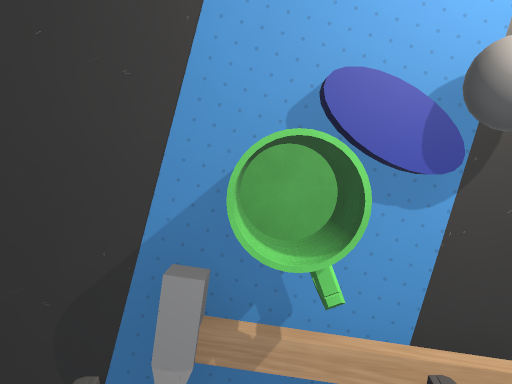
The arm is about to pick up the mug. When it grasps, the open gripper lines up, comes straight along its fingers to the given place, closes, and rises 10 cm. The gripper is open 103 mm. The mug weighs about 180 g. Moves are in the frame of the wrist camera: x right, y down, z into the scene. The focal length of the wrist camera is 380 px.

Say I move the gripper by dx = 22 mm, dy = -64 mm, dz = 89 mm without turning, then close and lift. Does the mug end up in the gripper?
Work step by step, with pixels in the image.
Open fingertips: (206, 184) and (394, 182)
Their height above the table: 65 mm
Way in: clear.
The fingers overlap it by 11 mm from their tips.
Width at the pads: 74 mm
Once gripped, the pads press on it head-on.
Weight: about 180 g
Center of mass: (295, 204)
The pads can hold that.
Answer: Yes.

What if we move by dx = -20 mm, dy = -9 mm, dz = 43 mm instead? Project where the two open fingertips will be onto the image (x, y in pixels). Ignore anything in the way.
(94, 310) and (333, 309)
